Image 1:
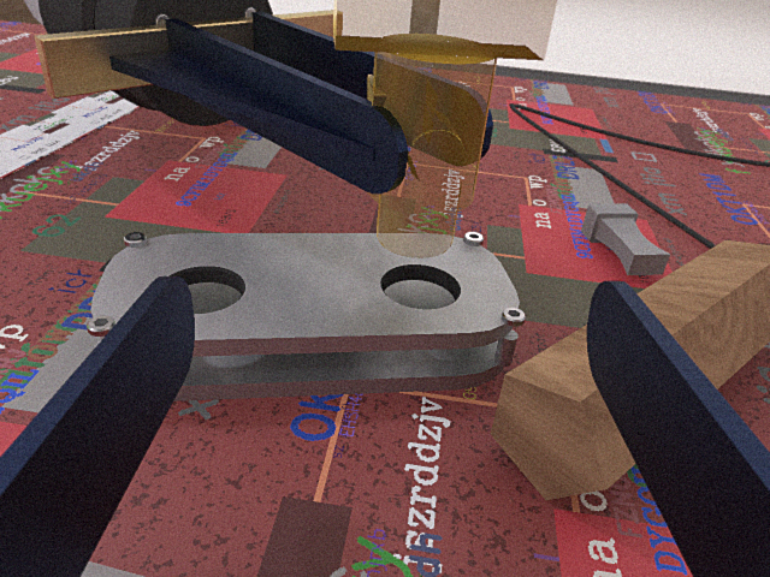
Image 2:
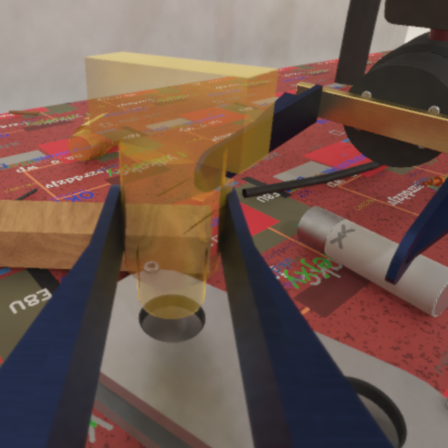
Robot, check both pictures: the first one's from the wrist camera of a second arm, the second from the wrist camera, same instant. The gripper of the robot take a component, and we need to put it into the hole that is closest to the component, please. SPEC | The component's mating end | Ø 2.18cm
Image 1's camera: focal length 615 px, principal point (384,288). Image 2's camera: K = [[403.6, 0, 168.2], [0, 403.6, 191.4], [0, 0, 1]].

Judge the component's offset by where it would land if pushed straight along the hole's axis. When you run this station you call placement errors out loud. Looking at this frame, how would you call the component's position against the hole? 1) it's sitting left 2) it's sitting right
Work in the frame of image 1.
1
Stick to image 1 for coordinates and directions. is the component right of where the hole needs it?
no
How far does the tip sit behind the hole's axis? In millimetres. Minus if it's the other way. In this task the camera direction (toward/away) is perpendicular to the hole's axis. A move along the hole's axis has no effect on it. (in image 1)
3.4
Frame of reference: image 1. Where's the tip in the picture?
(414,239)
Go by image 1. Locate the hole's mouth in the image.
(420,285)
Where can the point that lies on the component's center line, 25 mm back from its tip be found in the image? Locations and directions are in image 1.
(423,156)
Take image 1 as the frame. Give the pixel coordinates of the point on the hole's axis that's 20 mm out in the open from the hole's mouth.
(428,225)
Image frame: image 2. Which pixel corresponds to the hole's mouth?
(172,316)
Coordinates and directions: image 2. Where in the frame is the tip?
(171,296)
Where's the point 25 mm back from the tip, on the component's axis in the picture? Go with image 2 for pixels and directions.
(171,230)
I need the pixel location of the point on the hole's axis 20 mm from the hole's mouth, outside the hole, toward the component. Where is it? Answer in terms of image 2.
(172,270)
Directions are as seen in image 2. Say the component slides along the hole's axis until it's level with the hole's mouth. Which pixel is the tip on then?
(171,326)
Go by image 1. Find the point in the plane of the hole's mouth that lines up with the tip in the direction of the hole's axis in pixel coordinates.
(409,278)
